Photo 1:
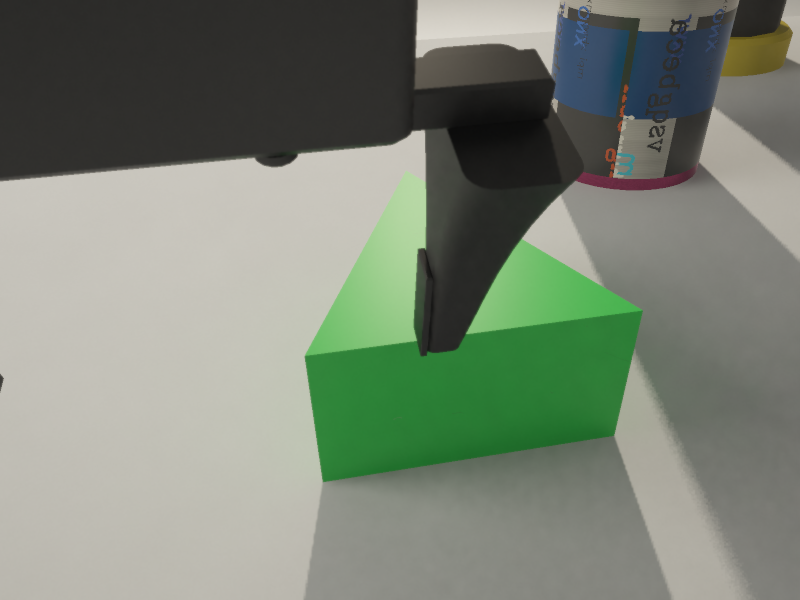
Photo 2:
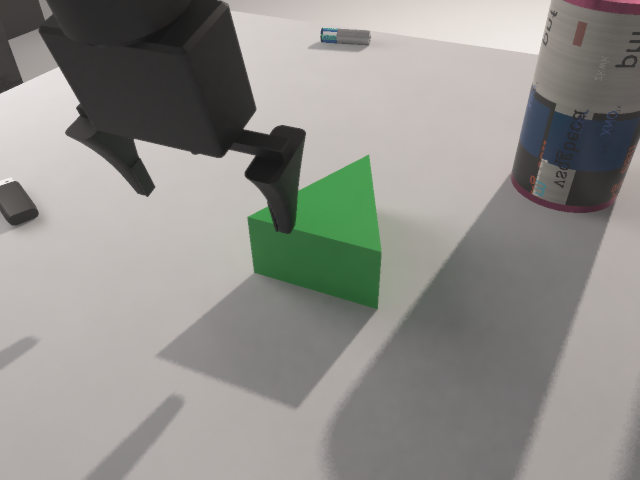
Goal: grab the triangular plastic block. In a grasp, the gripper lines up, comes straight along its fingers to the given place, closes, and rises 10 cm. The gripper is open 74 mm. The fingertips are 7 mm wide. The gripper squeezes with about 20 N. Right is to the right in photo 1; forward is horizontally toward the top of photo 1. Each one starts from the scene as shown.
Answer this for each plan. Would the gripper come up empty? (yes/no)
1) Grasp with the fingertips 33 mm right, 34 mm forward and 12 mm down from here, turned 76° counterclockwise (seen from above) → yes
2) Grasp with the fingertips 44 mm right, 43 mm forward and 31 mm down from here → no
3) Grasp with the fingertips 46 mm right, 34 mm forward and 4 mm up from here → yes
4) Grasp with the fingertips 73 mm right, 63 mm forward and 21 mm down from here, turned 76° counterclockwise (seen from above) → yes
